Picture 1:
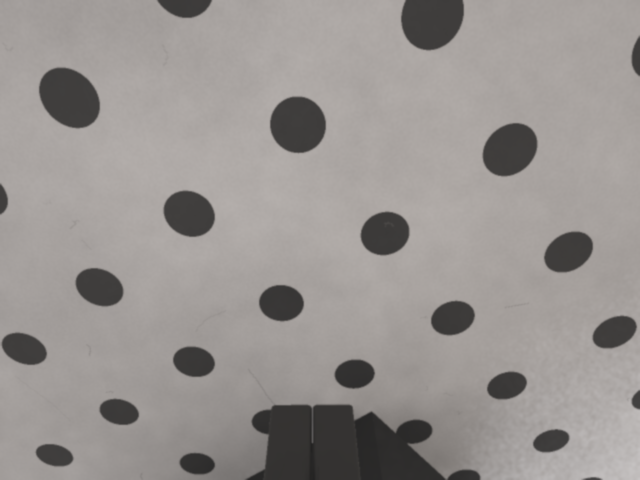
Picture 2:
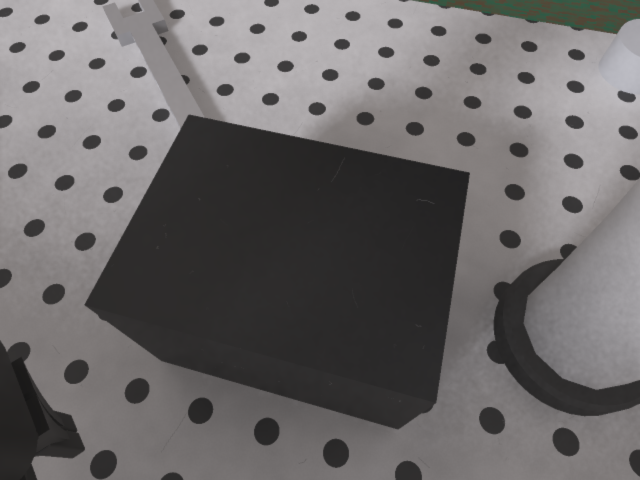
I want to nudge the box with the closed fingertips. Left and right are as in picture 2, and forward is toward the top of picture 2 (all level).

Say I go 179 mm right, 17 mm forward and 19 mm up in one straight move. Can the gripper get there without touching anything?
No.
